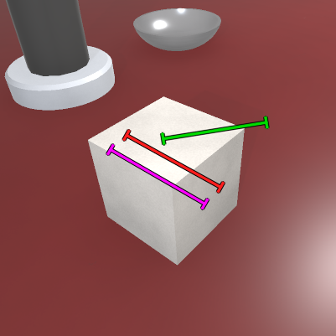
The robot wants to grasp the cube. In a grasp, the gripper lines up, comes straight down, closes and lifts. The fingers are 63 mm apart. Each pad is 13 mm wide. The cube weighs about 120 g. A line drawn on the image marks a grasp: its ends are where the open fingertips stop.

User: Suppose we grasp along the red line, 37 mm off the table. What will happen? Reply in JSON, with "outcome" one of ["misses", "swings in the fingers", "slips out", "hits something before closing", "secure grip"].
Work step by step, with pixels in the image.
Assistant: Open fingertips: (126, 135) and (220, 187)
Way in: clear.
The fingers overlap it by 14 mm from their tips.
Width at the pads: 51 mm
Once gripped, the pads press on it head-on.
Weight: about 120 g
Center of mass: (170, 176), 1 mm horizontally from the middle of where it's gripped
The pads can hold that.
Answer: {"outcome": "secure grip"}
